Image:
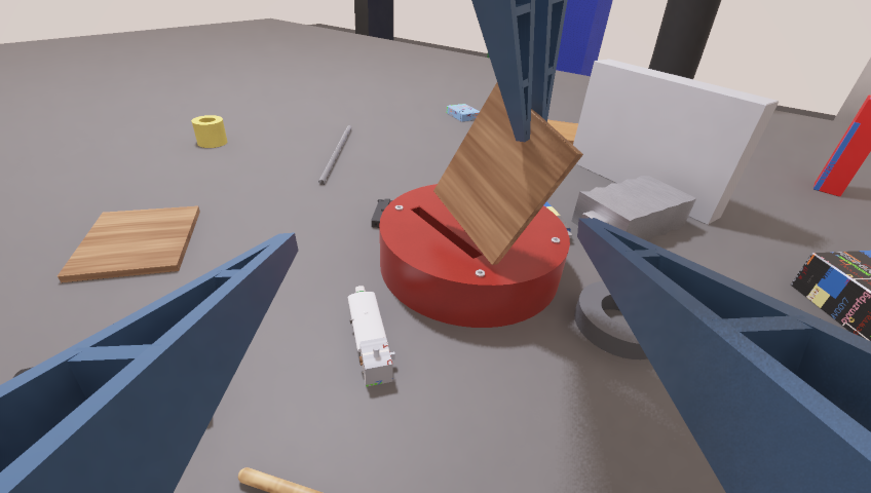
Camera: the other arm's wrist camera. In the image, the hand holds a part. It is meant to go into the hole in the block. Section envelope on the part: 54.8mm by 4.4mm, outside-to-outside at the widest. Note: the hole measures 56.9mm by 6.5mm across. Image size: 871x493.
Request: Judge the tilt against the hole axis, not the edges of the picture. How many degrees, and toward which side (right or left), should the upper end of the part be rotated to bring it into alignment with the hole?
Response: 24° to the left
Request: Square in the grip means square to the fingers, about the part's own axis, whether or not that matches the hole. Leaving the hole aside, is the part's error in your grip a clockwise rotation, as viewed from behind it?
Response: Yes
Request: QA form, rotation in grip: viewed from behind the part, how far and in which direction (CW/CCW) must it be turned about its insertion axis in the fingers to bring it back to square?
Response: 16° CCW
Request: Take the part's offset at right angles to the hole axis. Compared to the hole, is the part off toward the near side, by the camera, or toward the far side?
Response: Toward the near side, 10.6 mm.
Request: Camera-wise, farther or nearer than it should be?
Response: Nearer
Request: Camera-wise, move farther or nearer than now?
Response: Farther
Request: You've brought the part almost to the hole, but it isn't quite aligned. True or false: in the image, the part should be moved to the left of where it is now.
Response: True
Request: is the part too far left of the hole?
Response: no
